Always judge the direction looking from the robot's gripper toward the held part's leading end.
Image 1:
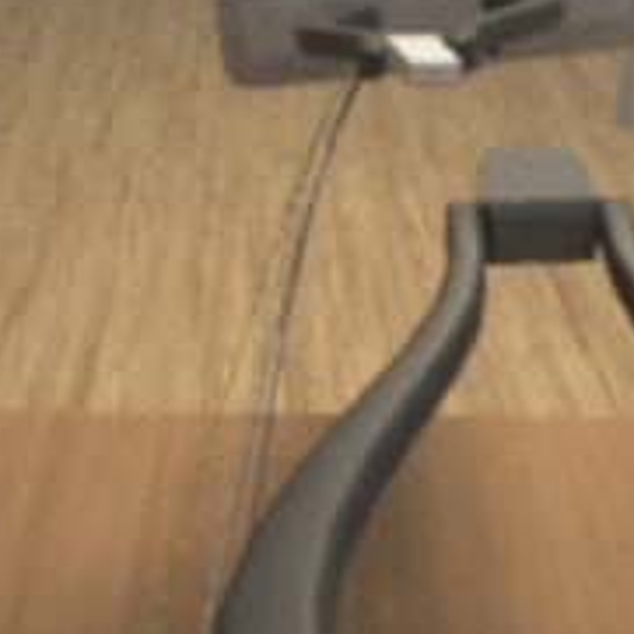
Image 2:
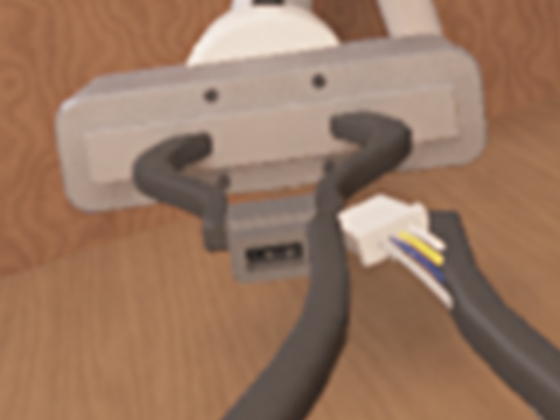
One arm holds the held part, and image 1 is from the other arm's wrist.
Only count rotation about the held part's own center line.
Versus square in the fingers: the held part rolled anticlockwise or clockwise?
anticlockwise
